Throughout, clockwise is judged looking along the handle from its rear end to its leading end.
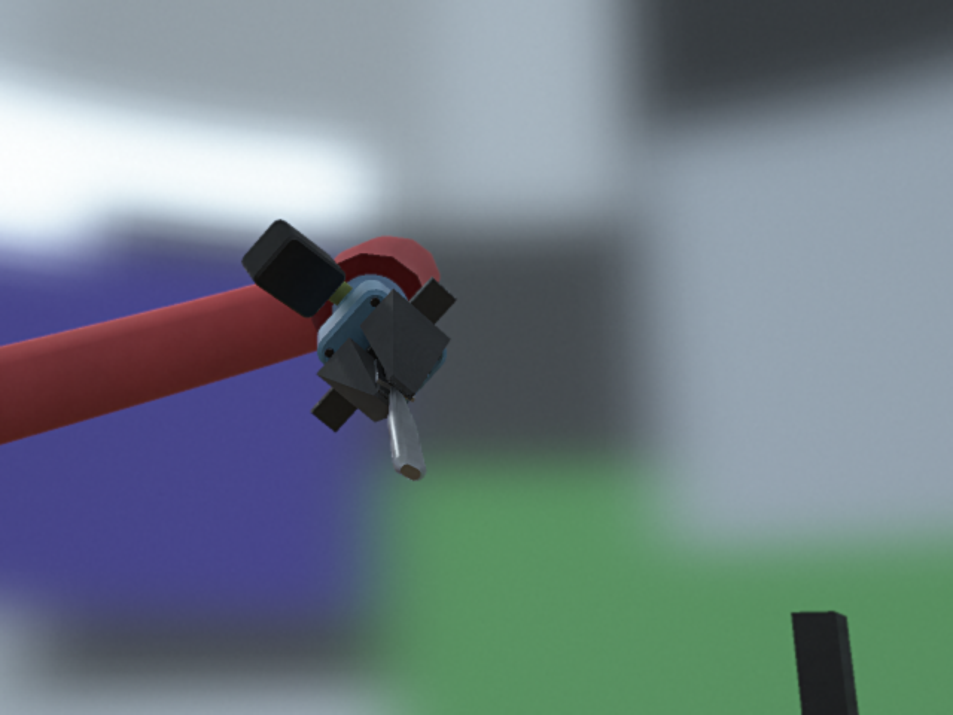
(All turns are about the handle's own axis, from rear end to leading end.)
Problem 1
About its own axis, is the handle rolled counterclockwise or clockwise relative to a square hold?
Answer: clockwise

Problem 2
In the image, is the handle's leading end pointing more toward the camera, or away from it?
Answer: toward
